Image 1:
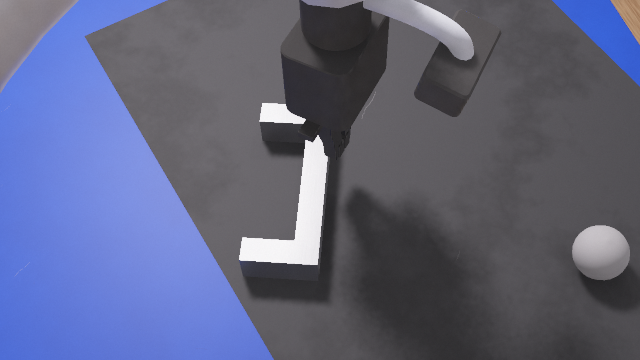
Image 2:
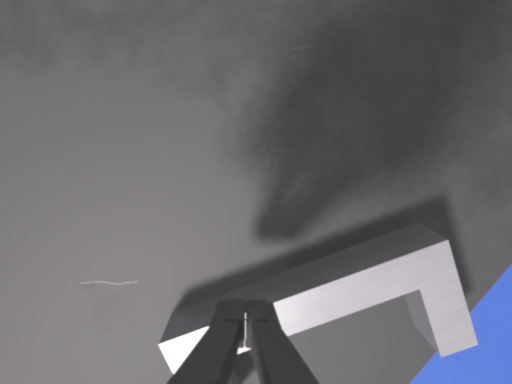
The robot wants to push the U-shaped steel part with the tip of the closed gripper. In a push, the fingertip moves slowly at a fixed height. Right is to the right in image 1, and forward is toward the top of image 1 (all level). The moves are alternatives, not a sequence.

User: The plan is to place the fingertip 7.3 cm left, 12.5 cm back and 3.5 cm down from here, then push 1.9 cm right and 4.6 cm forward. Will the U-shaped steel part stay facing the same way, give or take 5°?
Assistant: Yes

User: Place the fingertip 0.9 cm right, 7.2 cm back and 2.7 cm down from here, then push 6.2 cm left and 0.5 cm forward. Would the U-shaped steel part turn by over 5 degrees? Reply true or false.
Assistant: true

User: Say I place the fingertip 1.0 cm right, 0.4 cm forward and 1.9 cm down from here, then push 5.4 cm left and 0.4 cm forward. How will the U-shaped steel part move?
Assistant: It slides, and turns counterclockwise by about 30° (seen from above).

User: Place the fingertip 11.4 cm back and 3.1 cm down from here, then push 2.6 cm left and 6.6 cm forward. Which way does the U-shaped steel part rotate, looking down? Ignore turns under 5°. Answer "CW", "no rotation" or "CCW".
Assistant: CW

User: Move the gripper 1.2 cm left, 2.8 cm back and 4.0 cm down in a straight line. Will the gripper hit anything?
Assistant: Yes

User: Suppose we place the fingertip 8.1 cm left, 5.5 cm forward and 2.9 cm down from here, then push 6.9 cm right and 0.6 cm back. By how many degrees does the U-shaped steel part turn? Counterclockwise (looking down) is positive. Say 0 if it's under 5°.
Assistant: -25

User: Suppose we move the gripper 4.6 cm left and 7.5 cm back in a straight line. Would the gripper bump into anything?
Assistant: No.

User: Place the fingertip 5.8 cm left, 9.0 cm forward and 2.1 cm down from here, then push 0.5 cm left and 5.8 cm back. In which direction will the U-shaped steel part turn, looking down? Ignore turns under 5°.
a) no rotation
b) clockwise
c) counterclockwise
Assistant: c

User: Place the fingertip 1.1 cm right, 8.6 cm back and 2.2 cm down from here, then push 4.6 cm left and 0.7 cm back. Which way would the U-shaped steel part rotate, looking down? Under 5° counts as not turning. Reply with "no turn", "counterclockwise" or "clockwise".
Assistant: clockwise

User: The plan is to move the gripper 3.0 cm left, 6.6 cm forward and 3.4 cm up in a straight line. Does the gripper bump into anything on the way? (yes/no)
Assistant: no
